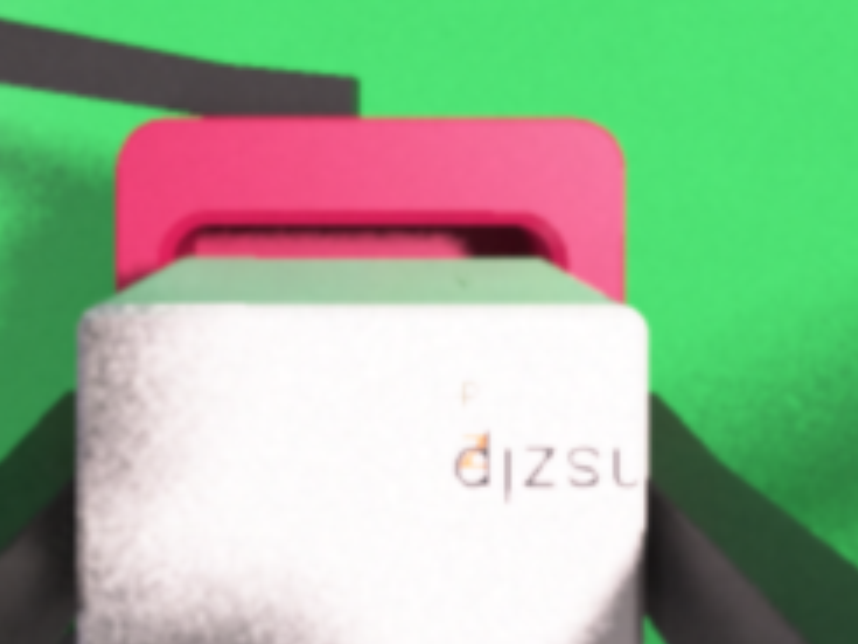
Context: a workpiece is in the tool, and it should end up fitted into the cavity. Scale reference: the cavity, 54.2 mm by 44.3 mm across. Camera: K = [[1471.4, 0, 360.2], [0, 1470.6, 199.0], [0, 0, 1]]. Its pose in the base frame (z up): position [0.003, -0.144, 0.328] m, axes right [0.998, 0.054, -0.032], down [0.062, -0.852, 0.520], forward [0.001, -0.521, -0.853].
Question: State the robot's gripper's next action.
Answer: It's lined up and straight, so push it straight in.
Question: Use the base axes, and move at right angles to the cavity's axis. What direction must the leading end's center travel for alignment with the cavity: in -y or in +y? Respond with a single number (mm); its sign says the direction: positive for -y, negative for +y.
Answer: 0
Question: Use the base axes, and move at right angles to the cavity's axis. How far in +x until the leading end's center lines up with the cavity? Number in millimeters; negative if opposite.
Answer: 0
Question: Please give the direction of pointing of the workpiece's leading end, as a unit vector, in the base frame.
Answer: [0.00, -0.50, -0.87]
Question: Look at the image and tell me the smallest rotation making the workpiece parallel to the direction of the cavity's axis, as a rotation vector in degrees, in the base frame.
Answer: [0, 0, 0]
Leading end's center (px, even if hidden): (361,409)
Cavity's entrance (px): (362,381)
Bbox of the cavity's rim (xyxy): [170, 224, 554, 537]
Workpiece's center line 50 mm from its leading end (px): (361,501)
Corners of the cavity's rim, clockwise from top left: (170,224), (554,225), (553,537), (171,536)
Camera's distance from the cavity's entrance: 21.0 cm
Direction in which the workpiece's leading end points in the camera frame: [0.00, -0.03, 1.00]
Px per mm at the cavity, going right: 7.1
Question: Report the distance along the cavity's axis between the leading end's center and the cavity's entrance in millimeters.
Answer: Hard to tell when looking along the axis: about 14 to 36 mm. A side view would settle it.
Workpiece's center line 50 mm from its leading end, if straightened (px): (360,501)
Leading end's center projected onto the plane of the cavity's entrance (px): (361,381)
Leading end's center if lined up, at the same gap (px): (362,409)
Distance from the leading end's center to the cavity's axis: 0 mm
